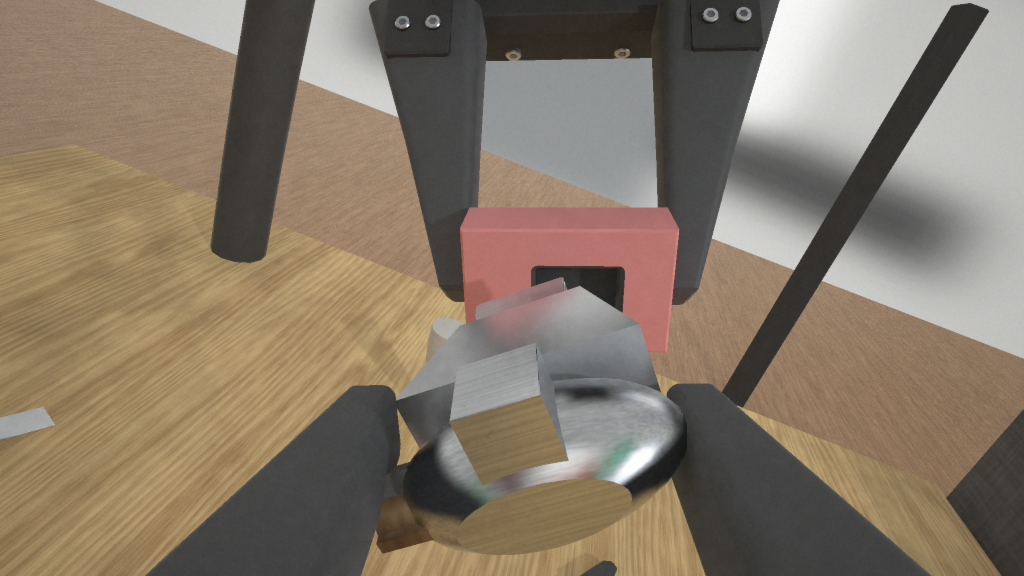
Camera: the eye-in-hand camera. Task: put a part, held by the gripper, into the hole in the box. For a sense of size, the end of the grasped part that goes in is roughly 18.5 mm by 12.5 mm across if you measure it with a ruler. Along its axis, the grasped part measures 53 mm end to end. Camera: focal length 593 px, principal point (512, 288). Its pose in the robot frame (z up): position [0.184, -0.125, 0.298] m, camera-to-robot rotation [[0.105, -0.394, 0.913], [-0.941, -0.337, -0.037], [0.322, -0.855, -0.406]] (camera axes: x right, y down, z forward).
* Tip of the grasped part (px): (529, 315)
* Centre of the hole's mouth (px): (577, 296)
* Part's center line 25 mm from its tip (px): (534, 387)
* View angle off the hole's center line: 26 degrees
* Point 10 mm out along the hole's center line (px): (578, 316)
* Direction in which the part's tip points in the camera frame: [-0.01, -0.44, 0.90]
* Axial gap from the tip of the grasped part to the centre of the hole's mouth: 14 mm
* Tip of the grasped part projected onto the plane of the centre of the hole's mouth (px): (532, 286)
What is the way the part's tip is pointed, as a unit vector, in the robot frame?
[0.99, 0.12, 0.01]
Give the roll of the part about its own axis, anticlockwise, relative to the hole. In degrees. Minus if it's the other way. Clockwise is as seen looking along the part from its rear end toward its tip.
+19
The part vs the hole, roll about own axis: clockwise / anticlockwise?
Anticlockwise
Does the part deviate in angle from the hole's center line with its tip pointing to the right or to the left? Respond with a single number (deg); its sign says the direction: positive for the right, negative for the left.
-5
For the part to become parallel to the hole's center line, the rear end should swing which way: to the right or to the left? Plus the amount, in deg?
5 degrees left
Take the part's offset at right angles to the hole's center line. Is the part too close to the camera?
Yes.
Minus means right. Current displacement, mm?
10 mm
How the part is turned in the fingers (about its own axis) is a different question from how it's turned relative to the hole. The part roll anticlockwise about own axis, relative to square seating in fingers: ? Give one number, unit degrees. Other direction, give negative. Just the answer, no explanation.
+19
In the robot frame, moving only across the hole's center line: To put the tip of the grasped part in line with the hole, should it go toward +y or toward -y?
-y
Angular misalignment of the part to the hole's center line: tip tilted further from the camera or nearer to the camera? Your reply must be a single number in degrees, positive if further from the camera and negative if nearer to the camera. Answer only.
-1
